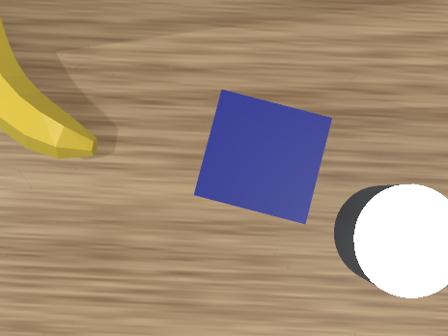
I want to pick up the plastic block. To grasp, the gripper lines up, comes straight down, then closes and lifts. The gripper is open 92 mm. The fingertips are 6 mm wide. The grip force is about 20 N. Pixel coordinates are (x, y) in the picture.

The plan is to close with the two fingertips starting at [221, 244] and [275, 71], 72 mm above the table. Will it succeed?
No.
